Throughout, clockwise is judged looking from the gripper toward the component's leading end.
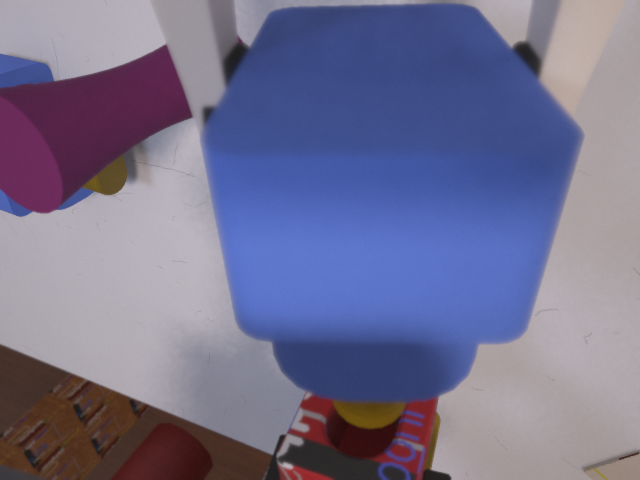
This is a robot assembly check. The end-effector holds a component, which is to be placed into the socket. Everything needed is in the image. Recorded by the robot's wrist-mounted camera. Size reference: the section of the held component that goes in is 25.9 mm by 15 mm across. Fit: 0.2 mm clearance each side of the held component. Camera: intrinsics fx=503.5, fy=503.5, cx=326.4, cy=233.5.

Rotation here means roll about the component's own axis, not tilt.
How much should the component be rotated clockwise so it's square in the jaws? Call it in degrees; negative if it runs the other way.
+3

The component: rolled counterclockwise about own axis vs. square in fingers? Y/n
Yes
